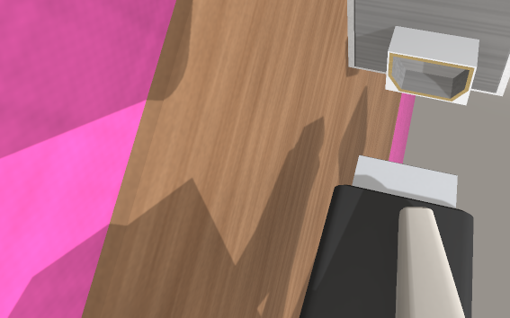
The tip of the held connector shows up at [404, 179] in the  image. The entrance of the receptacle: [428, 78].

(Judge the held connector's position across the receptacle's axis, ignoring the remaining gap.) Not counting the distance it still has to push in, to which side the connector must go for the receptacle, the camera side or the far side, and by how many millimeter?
To the far side, 7.5 mm.

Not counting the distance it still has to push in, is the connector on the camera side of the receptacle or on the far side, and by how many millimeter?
On the camera side, 7.5 mm.

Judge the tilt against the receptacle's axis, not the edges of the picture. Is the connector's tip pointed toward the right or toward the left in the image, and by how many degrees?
Toward the left, 3°

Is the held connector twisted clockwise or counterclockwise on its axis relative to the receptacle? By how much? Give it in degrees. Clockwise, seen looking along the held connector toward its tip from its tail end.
clockwise, 2°
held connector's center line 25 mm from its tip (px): [386, 304]
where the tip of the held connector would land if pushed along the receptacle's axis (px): [428, 60]
